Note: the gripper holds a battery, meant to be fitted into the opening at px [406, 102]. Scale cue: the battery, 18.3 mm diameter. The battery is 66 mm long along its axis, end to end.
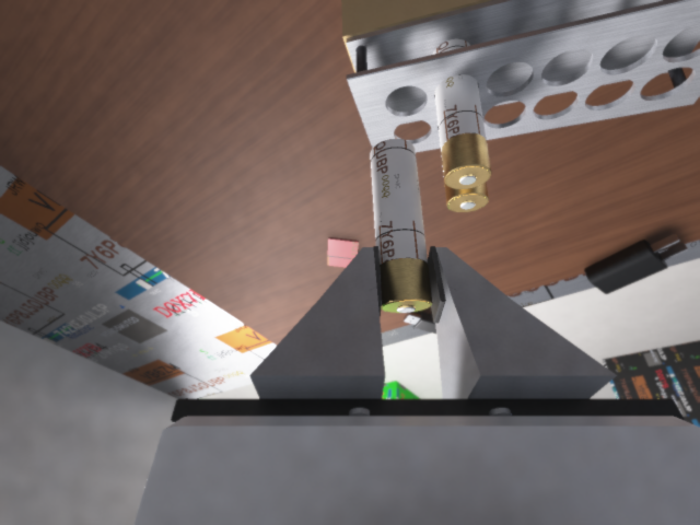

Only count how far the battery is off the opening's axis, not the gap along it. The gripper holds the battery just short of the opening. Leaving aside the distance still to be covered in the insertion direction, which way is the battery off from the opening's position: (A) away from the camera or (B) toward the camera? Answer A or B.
B
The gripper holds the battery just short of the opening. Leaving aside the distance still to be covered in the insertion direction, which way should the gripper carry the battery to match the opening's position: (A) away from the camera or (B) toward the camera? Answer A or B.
A
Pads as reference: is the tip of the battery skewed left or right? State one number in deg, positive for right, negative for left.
-2
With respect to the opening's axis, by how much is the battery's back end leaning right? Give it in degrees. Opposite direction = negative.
1
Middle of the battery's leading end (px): (392, 152)
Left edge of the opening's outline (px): (385, 104)
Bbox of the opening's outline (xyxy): [385, 86, 427, 116]
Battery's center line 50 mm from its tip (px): (402, 266)
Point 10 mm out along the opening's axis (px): (407, 119)
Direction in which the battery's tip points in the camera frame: [-0.03, -0.93, 0.36]
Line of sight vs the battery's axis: 54°
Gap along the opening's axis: 32 mm
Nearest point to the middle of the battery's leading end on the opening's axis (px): (410, 162)
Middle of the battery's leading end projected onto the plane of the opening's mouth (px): (388, 90)
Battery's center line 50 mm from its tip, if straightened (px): (399, 267)
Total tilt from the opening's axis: 2°
